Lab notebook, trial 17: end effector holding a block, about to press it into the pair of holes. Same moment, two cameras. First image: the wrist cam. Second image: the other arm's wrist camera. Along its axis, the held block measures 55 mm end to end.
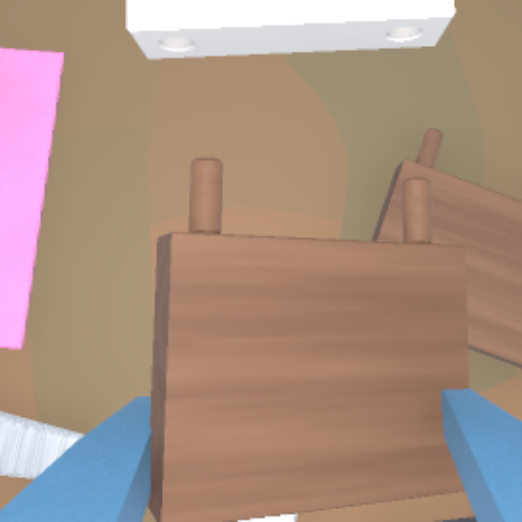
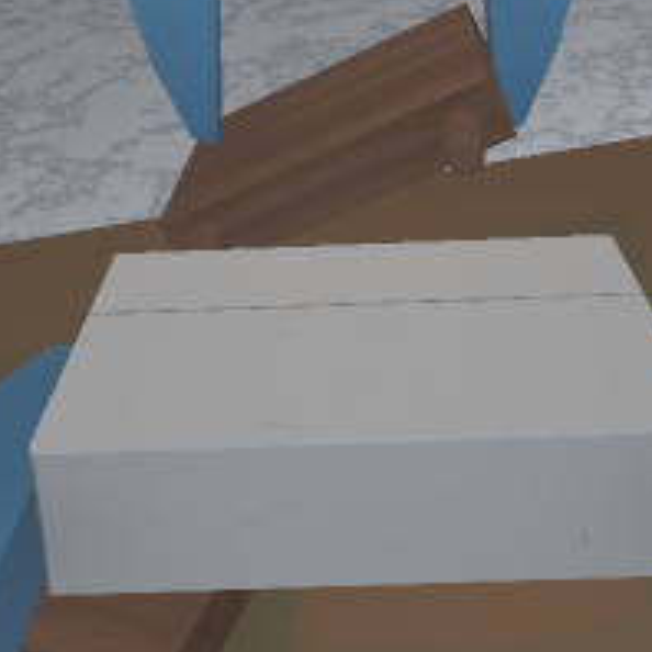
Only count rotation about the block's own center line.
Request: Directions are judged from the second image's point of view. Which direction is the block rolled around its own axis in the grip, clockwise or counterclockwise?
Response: Counterclockwise
